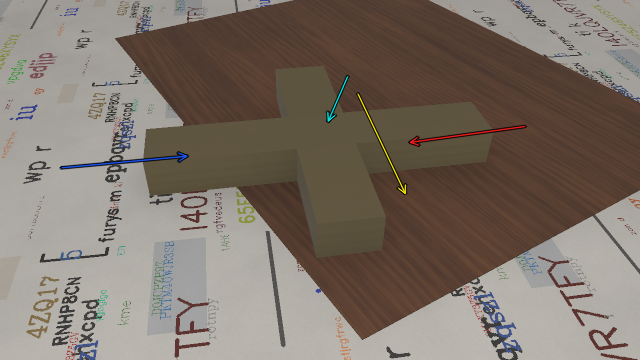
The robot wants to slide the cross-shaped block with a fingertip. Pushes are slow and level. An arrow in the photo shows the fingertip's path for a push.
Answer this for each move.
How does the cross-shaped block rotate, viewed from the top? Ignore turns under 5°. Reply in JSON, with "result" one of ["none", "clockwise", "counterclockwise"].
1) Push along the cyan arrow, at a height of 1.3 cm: {"result": "counterclockwise"}
